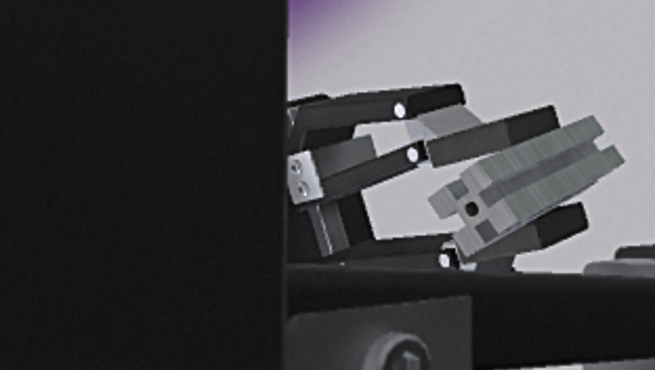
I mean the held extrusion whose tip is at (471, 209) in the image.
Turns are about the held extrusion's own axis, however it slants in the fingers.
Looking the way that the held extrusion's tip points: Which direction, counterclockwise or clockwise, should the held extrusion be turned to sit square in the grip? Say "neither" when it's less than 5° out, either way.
counterclockwise
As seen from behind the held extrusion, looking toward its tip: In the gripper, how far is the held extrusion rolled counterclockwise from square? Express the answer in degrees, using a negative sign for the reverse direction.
-19
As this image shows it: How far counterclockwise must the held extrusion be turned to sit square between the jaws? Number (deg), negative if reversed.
-19
